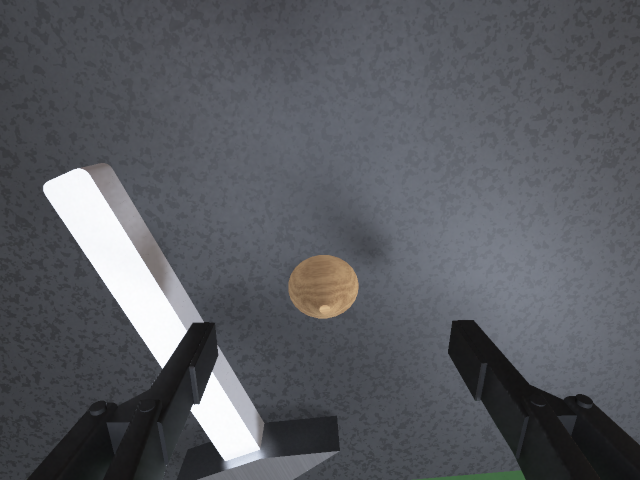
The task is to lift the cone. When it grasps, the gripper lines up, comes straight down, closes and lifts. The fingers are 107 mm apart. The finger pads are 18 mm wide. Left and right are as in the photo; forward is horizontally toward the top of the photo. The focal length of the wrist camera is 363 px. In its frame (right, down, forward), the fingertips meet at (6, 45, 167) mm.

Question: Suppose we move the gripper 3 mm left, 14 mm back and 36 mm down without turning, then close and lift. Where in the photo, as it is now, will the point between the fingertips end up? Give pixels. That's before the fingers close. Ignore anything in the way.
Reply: (324, 322)

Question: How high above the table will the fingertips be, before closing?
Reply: 15 mm

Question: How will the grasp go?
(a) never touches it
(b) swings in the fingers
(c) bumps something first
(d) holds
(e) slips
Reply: e
